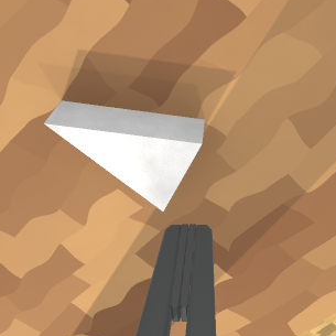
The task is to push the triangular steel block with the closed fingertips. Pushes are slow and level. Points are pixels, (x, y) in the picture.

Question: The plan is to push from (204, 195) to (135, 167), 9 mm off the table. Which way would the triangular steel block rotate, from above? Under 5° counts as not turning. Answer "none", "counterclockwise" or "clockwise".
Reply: clockwise
